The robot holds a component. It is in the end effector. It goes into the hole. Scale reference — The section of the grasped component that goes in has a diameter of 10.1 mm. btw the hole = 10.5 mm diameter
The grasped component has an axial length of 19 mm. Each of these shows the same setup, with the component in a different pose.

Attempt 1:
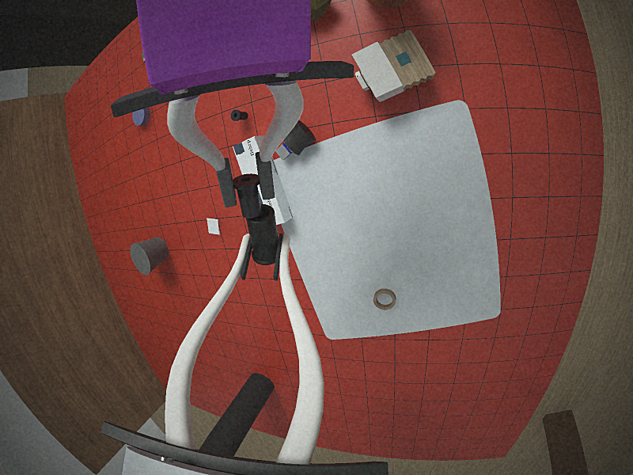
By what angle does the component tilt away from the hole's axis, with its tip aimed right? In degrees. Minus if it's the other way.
0.1

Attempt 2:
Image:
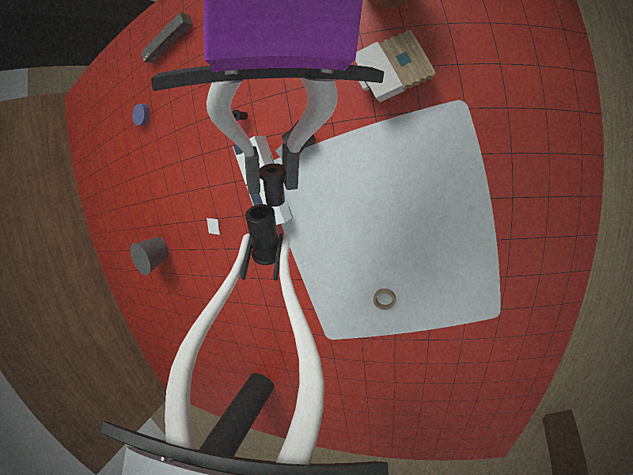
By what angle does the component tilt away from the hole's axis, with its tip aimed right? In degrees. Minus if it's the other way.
0.3

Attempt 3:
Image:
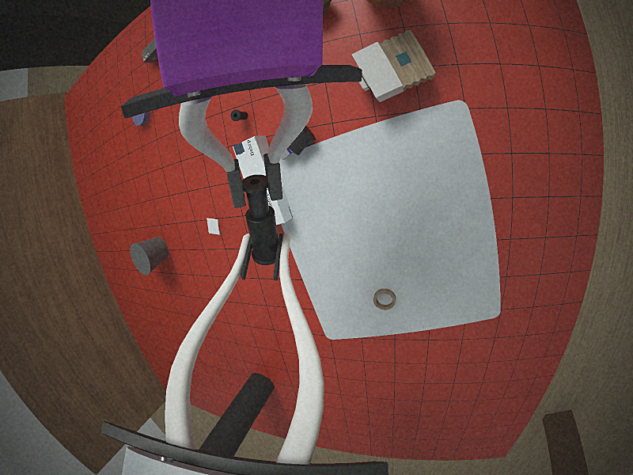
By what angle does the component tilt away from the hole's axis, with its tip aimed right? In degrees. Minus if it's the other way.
0.0

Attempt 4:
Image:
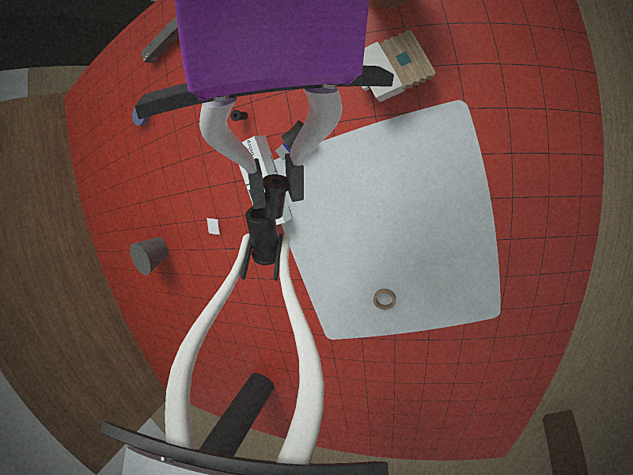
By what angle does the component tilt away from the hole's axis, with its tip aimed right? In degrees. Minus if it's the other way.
-10.9
